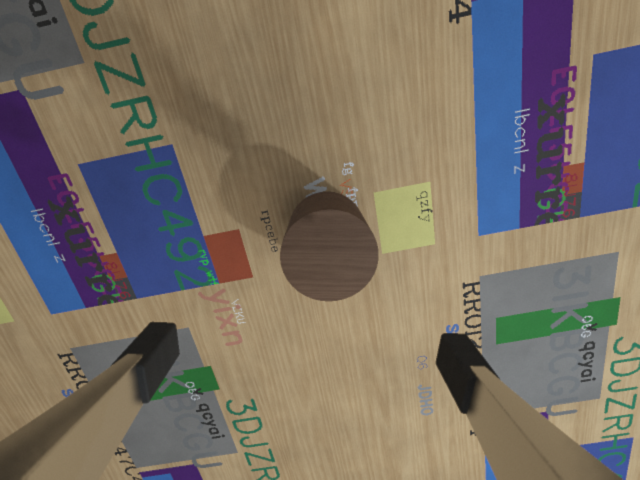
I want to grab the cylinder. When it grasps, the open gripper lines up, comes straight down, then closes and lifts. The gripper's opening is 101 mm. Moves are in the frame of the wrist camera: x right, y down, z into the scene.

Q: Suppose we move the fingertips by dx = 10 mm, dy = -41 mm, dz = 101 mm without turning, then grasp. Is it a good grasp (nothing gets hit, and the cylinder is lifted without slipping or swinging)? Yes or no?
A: Yes

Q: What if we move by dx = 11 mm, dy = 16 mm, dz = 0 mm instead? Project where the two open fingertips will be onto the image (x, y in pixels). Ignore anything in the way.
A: (206, 379) and (465, 388)

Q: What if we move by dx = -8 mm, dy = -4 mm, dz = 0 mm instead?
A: (158, 329) and (417, 339)
